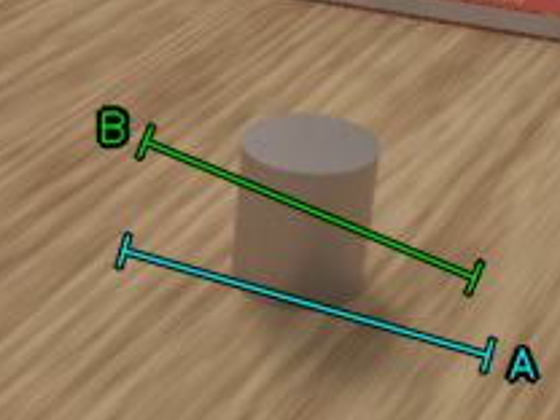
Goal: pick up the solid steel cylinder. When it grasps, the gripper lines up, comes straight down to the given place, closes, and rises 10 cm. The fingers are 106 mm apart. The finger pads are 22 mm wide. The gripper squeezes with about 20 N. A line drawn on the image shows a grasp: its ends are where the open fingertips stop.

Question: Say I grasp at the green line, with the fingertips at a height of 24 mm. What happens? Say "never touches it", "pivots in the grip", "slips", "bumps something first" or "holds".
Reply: holds
